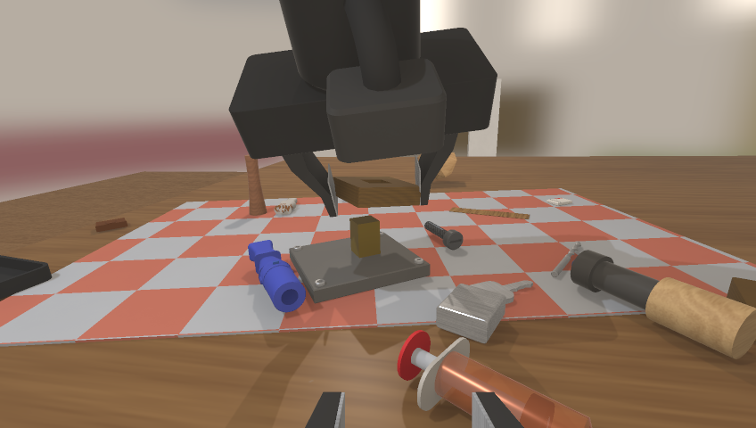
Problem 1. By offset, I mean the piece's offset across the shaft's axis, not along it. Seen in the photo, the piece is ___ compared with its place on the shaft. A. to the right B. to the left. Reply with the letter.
A

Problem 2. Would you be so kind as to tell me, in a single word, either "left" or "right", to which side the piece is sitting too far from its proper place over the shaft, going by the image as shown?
right

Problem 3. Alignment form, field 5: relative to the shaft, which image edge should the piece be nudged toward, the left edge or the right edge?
Left edge

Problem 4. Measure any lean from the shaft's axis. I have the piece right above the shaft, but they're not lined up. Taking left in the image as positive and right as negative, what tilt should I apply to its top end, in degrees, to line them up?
6°

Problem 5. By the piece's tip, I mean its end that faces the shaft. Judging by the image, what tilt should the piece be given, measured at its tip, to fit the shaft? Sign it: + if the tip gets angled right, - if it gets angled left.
6°

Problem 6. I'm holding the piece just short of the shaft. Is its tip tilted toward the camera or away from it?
Toward the camera.
